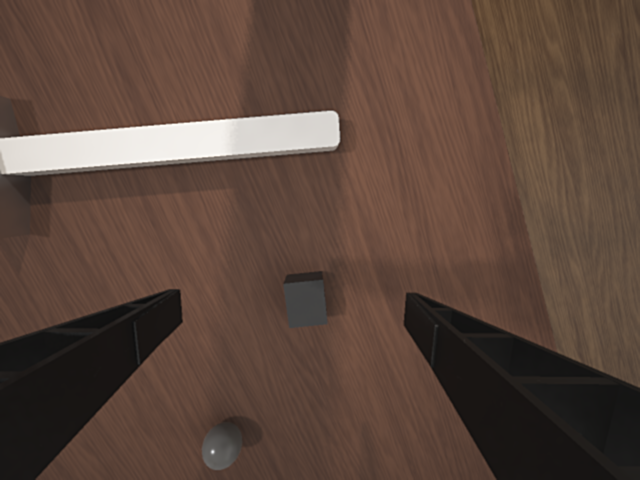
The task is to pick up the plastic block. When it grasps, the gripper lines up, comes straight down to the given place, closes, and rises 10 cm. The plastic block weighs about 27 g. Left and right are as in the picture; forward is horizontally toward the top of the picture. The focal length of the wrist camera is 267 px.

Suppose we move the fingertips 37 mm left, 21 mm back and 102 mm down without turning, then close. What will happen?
A finger hits the plastic block on the way in.

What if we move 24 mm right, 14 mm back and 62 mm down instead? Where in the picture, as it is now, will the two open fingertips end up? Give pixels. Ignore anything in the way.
(260, 288) and (408, 290)

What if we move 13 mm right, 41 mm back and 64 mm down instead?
(249, 322) and (391, 323)

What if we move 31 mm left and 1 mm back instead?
(116, 308) and (339, 311)

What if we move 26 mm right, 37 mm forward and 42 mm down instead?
(254, 218) and (427, 221)
